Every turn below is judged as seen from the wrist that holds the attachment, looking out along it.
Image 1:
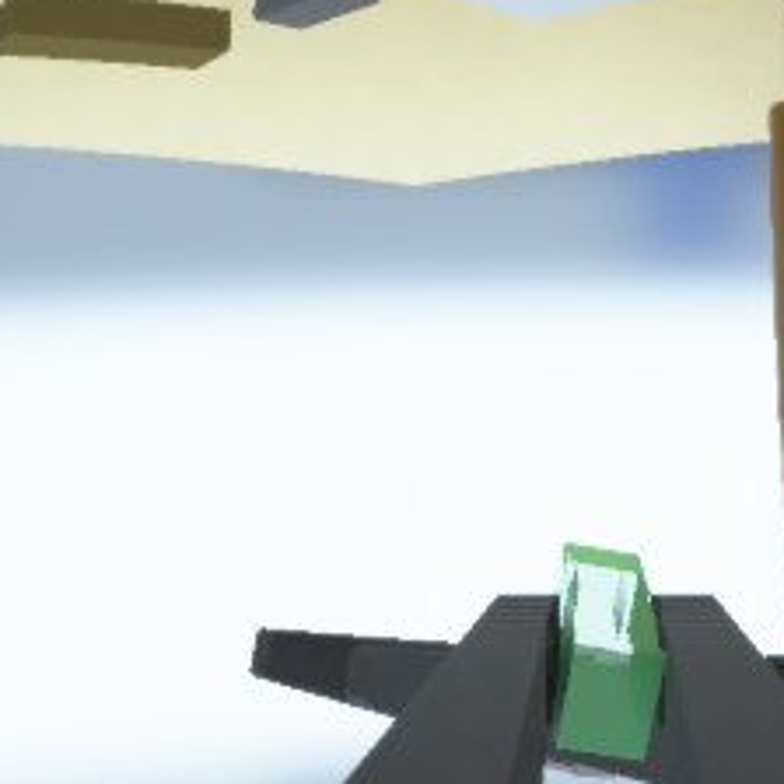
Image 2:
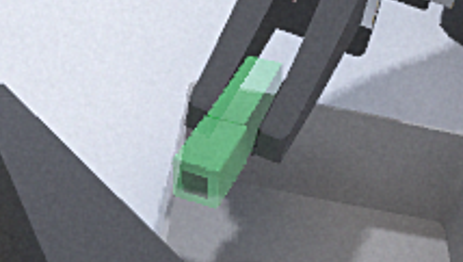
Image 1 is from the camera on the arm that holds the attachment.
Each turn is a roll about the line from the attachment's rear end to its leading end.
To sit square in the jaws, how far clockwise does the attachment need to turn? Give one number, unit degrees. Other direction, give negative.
-11
